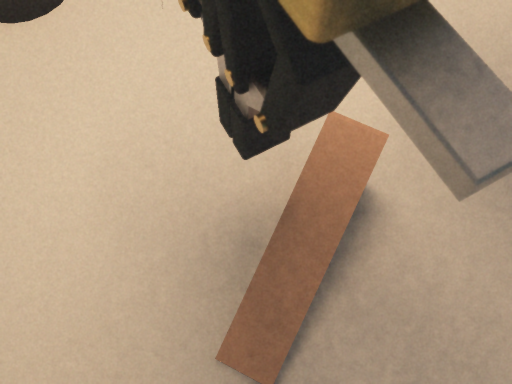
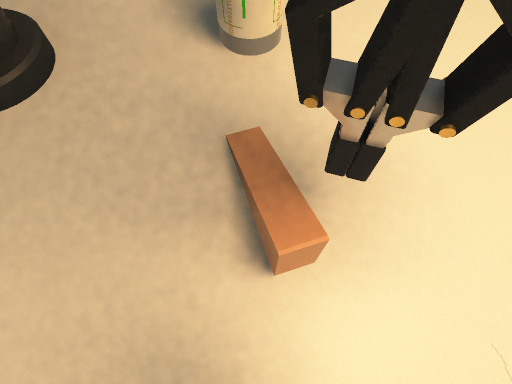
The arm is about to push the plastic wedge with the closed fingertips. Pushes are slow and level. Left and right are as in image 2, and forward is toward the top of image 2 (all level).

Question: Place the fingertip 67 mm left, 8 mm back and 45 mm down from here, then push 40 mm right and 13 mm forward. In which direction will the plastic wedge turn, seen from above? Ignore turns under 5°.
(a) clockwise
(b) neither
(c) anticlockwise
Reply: a
